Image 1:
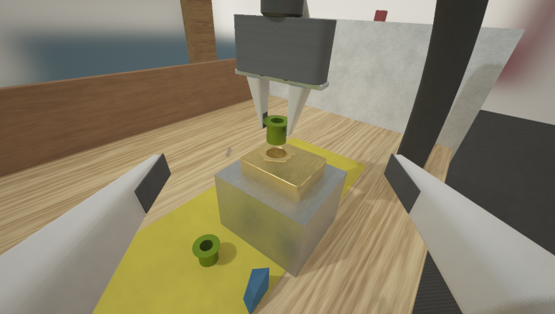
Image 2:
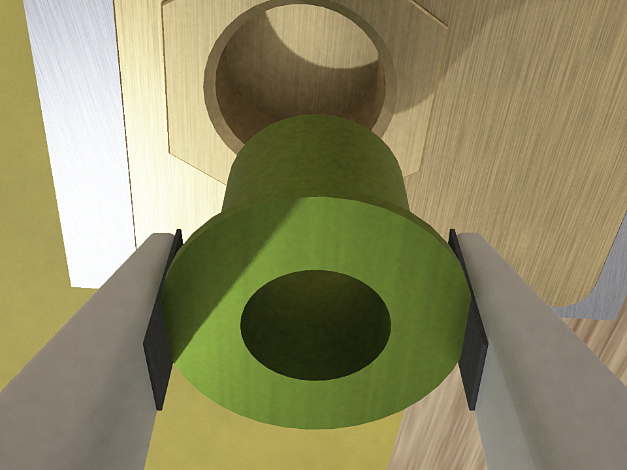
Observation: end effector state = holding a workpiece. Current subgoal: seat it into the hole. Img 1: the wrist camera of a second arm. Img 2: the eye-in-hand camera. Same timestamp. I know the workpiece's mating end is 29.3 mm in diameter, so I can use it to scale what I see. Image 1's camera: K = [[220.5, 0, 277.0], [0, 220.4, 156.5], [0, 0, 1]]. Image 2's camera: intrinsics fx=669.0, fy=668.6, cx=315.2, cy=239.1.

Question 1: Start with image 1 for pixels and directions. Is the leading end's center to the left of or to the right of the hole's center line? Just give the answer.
Left

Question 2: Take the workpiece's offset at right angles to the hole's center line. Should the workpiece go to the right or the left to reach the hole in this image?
The right

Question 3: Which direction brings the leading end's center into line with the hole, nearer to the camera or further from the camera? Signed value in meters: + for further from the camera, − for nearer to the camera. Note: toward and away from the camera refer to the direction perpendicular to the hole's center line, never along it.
+0.0077

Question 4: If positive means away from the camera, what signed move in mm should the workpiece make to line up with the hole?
+7.7 mm

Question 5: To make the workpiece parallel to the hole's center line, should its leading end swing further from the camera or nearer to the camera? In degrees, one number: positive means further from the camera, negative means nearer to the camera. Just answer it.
0
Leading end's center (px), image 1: (276, 140)
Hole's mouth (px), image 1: (276, 151)
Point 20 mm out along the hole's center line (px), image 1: (277, 140)
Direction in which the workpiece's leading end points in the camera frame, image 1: [-0.05, 0.84, 0.54]
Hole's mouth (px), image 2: (300, 94)
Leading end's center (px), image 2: (315, 195)
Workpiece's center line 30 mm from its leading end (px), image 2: (315, 318)
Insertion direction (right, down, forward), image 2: [0.00, -0.58, 0.81]
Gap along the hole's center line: 0.0243 m
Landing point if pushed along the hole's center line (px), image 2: (315, 129)
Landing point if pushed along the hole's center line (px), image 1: (275, 154)
